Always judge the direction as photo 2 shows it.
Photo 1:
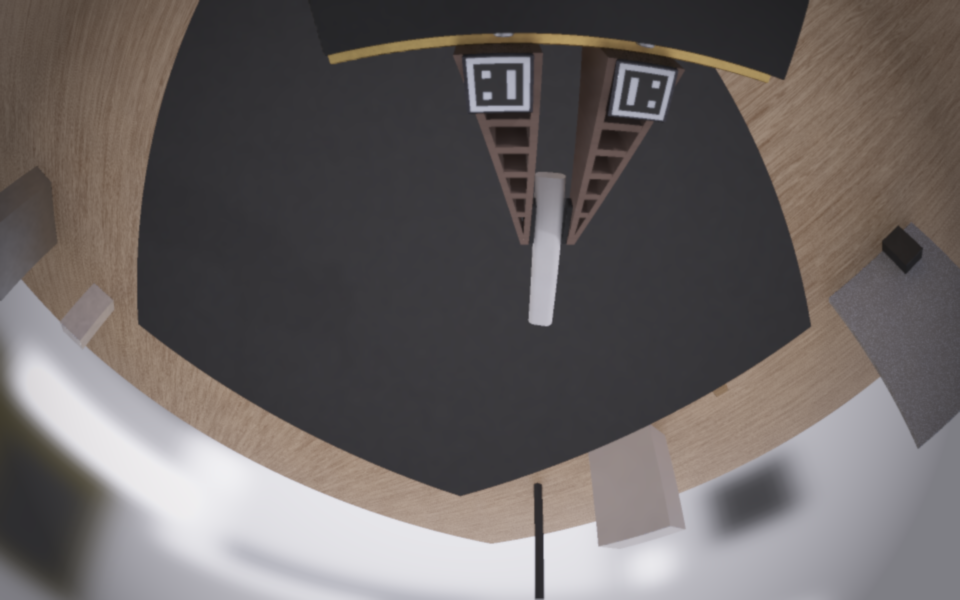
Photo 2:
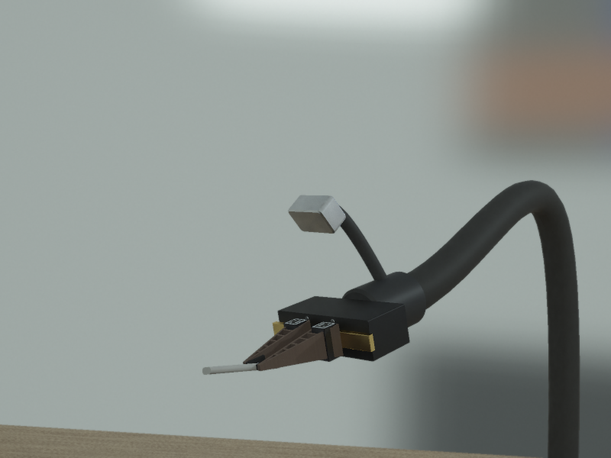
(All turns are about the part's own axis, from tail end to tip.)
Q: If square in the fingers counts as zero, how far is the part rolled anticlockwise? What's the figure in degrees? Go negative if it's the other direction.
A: 12

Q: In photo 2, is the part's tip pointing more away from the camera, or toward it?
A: Toward
